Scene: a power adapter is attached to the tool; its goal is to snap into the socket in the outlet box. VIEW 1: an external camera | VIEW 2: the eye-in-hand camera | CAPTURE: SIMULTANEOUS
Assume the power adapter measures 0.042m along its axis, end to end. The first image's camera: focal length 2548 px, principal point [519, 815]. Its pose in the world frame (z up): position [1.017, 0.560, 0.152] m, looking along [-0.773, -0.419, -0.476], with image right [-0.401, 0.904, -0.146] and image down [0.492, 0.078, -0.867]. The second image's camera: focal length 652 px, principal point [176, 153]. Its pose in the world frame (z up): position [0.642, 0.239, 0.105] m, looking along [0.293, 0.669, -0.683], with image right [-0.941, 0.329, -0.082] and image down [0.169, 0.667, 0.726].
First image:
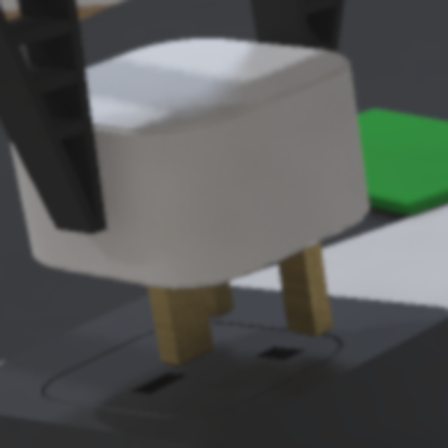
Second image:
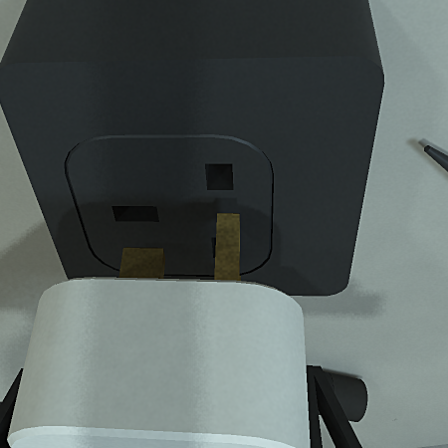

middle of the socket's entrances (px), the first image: [191, 367]
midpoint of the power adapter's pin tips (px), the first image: [220, 341]
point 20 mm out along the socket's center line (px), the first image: [165, 247]
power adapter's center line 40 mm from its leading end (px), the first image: [179, 92]
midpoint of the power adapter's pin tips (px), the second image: [182, 252]
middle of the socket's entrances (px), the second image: [173, 214]
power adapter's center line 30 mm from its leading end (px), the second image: [169, 405]
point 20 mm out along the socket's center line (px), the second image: [163, 304]
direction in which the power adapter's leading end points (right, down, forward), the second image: [0.08, -0.76, 0.64]
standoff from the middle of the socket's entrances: 4.4 mm
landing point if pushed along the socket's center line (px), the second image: [183, 234]
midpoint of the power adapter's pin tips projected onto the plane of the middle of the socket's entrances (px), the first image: [226, 367]
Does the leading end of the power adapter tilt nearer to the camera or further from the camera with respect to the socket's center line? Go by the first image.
further
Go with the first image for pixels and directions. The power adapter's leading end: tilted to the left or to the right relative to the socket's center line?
left
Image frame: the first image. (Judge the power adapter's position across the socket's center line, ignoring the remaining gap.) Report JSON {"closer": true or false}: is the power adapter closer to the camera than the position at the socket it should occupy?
{"closer": true}
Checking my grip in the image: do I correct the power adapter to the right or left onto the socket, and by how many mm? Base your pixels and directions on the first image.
Left, 5.5 mm
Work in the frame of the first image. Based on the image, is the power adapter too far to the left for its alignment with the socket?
No
